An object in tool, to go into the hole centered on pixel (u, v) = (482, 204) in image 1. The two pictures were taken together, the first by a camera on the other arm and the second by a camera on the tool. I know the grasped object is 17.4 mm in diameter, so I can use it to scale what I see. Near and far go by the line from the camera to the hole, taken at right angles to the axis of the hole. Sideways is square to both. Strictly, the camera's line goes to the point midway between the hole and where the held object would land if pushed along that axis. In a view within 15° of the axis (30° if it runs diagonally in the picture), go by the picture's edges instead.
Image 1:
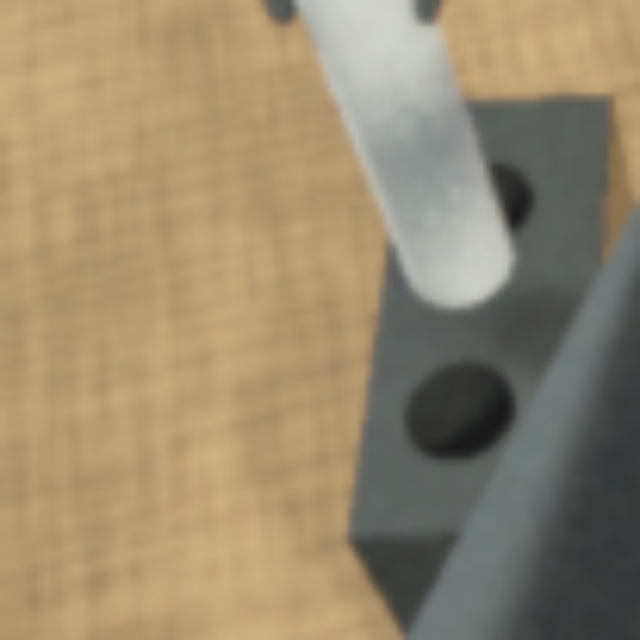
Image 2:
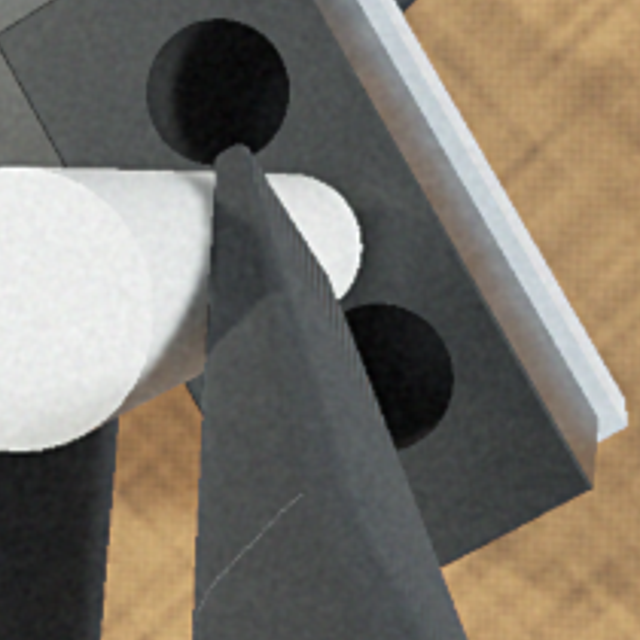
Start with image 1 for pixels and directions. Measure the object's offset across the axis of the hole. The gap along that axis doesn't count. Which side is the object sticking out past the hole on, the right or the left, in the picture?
left
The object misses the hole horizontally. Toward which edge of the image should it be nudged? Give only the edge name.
right
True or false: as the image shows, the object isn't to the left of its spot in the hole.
False
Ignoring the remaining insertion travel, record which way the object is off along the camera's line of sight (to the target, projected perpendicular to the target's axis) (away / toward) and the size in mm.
Toward, 17.9 mm
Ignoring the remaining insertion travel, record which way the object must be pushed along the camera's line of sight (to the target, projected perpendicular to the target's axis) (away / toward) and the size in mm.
Away, 17.9 mm
